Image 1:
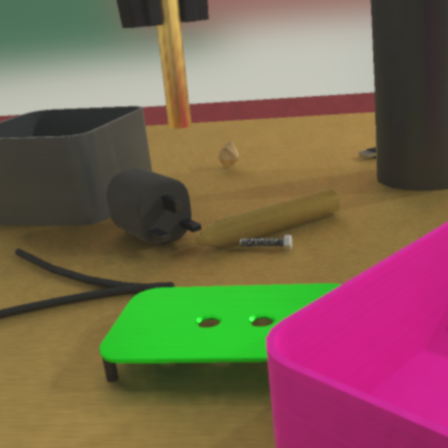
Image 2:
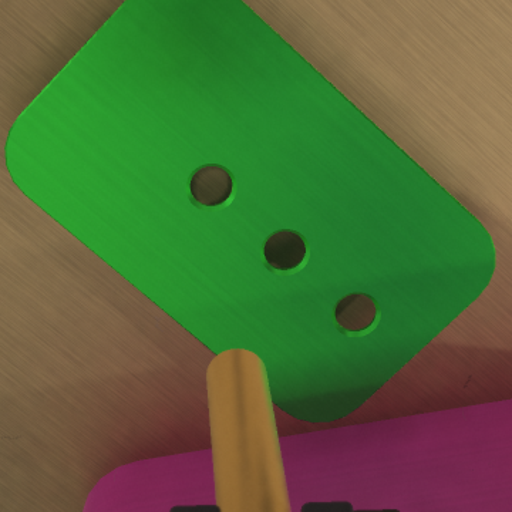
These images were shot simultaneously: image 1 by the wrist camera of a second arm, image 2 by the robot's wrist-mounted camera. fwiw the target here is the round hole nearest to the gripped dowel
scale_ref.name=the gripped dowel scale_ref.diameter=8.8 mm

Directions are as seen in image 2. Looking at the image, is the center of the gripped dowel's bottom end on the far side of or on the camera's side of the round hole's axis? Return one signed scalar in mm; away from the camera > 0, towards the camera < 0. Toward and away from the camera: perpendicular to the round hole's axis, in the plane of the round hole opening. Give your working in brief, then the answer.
Image 2: leading end at [236, 375], round hole at [211, 187]
Image 1: leading end at [180, 125], round hole at [208, 321]
Let g be the gap along the axis, d the offset away from image 2's camera, and s the offset to the right in image 2
s ≈ 0.1 mm
In image 2 it looks 27.4 mm out along the axis: 0.35 g + 0.94 d = 27.4
In image 1 it looks 75.8 mm out along the axis: 0.88 g - 0.38 d + 0.27 s = 75.8
Solving: g = 85.0 mm, d = -2.5 mm
=> -2.5
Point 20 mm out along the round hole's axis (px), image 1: [203, 279]
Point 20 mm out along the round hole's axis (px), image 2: [215, 221]
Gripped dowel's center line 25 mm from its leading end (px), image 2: [250, 489]
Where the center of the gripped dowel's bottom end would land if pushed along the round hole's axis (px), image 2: [210, 177]
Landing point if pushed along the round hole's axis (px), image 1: [205, 319]
